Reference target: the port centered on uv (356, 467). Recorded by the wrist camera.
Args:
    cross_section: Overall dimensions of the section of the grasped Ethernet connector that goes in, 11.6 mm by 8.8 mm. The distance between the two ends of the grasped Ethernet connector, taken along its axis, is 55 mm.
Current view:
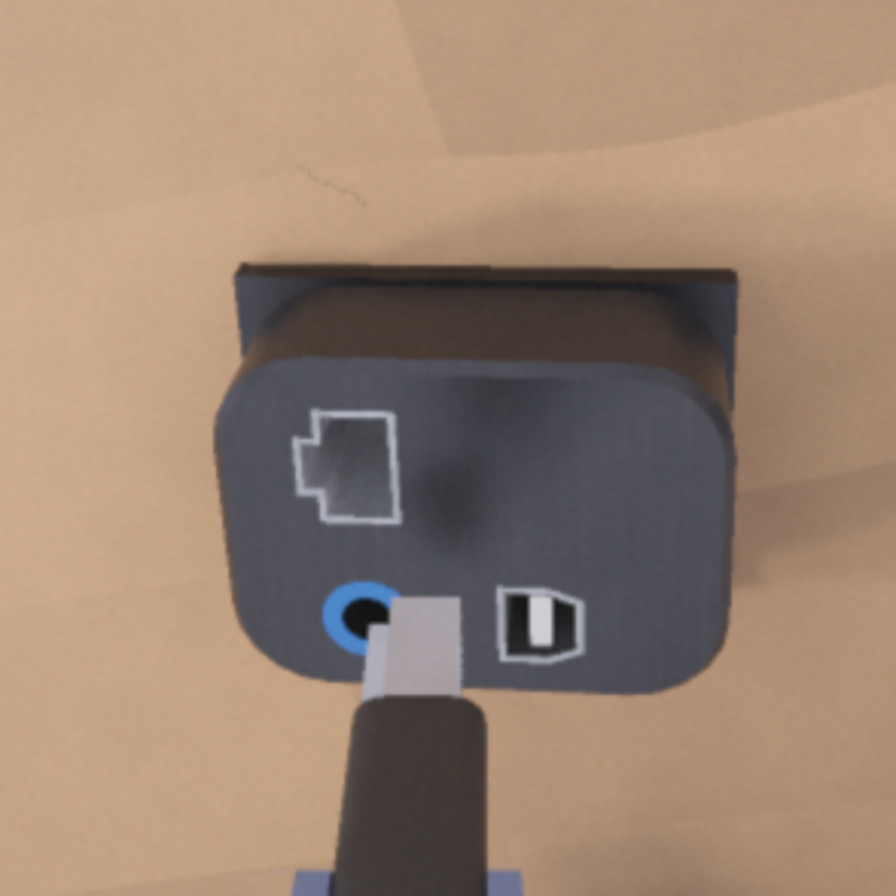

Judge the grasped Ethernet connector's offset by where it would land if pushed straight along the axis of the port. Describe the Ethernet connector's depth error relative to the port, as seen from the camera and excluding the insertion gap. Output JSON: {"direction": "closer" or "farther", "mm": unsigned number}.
{"direction": "farther", "mm": 10.1}
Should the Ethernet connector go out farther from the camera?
No
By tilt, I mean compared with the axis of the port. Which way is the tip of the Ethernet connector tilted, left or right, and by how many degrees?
Left, 5 degrees
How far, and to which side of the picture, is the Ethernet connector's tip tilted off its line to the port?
5° to the left
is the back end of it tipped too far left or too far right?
right
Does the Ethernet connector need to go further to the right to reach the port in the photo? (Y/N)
N
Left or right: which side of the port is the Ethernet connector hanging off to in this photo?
right
